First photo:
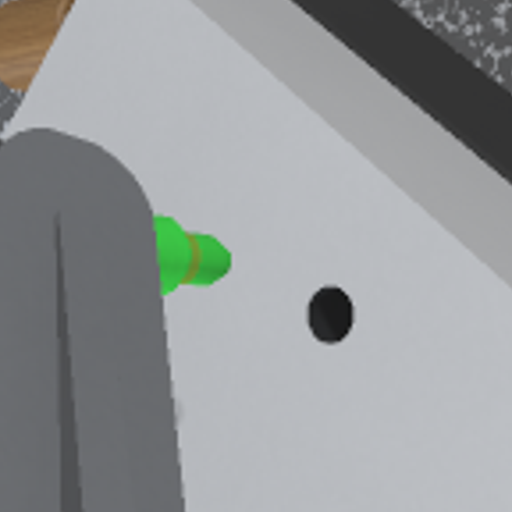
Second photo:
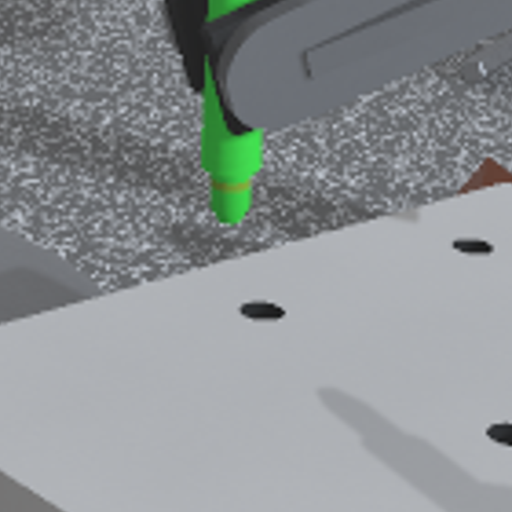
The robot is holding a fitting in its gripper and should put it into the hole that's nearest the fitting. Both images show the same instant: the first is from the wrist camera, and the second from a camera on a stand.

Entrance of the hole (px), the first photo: (330,314)
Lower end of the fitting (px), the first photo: (221,262)
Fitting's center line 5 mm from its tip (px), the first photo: (172,257)
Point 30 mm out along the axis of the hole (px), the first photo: (56,303)
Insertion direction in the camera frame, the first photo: [0.75, 0.09, 0.66]
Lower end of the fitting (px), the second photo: (229,219)
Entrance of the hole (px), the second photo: (262,311)
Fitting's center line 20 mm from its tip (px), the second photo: (235,30)
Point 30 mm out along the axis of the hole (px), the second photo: (287,25)
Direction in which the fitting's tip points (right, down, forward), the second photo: [-0.02, 0.89, 0.46]
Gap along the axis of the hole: 10.4 mm
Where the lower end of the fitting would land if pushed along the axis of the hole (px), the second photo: (221,315)
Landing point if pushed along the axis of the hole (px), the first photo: (306,268)
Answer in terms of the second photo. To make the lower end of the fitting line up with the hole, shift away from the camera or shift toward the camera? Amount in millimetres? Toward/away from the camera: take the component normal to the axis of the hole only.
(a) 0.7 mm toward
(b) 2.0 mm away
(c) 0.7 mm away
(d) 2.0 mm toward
b
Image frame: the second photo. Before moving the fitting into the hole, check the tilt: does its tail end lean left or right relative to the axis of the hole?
Left
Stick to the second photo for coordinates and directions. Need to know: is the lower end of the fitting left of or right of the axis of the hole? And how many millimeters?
Left, 4.0 mm
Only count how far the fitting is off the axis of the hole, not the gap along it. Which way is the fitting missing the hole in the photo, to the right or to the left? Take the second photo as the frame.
It's missing it to the left.
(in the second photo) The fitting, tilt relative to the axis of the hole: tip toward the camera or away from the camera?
Away
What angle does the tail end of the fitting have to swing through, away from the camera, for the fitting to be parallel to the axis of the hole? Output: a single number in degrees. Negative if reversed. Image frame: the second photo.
6
